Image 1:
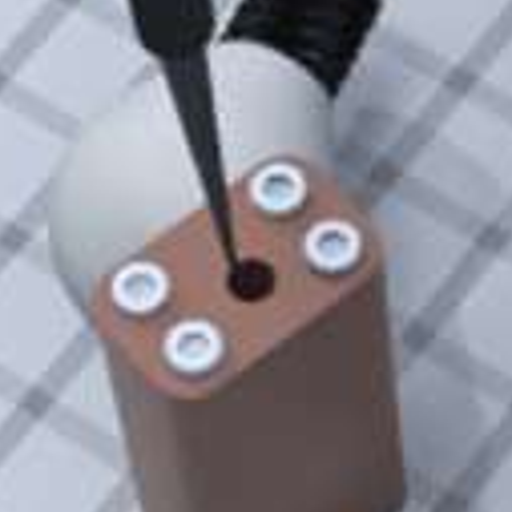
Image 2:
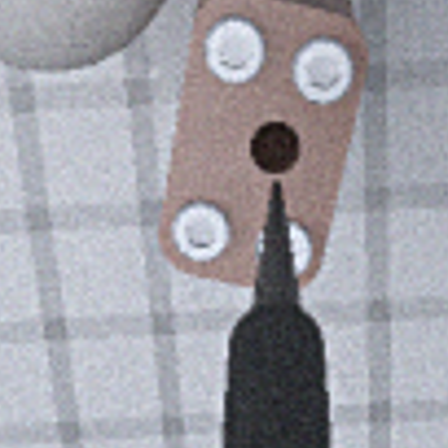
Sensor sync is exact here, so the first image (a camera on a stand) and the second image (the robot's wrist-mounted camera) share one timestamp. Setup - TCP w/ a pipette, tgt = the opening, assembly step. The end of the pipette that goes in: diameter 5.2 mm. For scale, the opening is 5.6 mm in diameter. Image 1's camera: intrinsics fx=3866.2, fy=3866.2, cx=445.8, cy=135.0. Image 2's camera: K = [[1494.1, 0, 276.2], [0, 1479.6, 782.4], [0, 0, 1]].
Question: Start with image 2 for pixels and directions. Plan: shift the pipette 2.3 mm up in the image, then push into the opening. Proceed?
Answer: Yes. It's already straight, so go ahead.
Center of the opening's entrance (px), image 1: (251, 280)
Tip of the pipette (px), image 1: (233, 265)
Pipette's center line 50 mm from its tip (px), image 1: (173, 15)
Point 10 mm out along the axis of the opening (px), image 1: (244, 234)
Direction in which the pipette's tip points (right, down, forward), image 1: [0.07, 0.51, 0.86]
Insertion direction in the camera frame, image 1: [0.03, 0.52, 0.85]
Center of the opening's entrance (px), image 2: (275, 148)
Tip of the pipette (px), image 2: (276, 184)
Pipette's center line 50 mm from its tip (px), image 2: (276, 358)
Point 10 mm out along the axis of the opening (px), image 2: (276, 169)
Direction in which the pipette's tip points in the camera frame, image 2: [0.00, -0.60, 0.80]
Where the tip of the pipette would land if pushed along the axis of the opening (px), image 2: (275, 169)
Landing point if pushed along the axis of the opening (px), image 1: (238, 295)

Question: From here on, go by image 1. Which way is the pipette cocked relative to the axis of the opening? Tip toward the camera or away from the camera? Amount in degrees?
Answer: Away, 1 degree

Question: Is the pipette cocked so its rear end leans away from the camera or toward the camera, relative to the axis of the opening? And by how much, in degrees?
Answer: Toward, 1 degree
